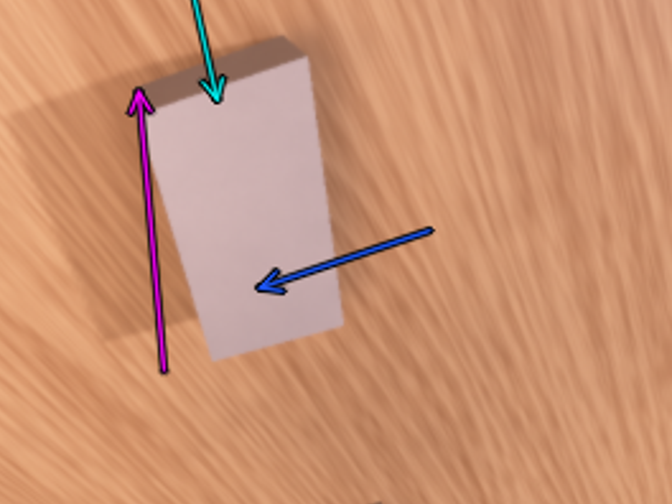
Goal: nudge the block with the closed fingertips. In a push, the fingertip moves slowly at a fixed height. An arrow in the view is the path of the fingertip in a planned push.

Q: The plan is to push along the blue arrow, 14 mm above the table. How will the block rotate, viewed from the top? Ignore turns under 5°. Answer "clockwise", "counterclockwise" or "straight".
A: clockwise
